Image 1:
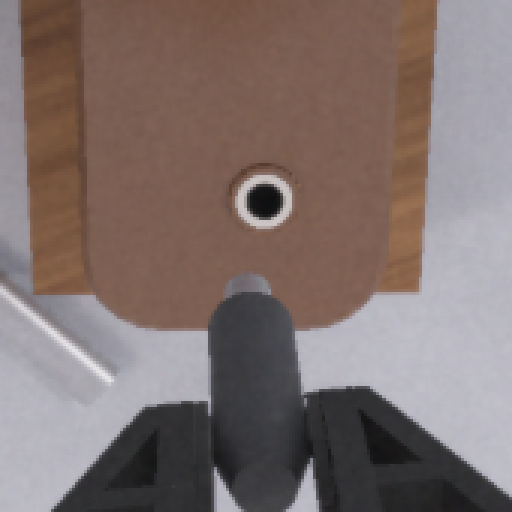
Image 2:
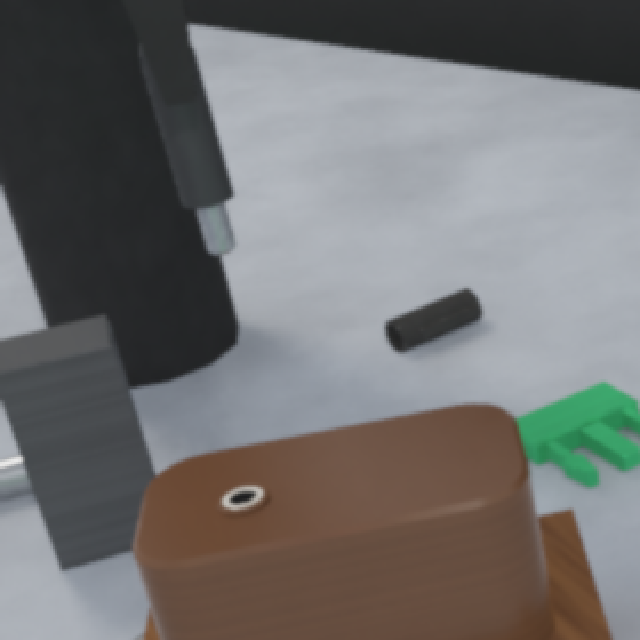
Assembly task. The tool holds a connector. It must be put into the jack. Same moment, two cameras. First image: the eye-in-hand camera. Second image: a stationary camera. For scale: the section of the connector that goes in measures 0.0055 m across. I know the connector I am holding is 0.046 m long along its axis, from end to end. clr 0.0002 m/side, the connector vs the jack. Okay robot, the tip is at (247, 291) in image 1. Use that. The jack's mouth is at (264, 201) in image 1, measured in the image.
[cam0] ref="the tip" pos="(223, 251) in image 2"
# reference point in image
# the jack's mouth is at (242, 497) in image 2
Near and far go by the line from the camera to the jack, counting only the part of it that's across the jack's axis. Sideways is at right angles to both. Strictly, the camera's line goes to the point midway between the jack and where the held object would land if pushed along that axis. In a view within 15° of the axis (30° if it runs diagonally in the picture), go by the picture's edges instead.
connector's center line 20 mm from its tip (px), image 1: (254, 366)
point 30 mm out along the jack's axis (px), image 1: (274, 280)
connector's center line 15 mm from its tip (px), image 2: (203, 179)
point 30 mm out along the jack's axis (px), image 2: (207, 371)
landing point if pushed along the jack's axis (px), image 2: (282, 479)
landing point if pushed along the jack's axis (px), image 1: (234, 148)
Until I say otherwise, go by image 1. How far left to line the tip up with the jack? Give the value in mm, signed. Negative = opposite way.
-3.5
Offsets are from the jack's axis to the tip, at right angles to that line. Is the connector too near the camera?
Yes
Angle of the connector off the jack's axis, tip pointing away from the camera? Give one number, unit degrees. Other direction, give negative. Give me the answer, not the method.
-1
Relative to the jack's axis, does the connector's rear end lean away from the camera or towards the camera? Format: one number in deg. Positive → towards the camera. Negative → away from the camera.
-1
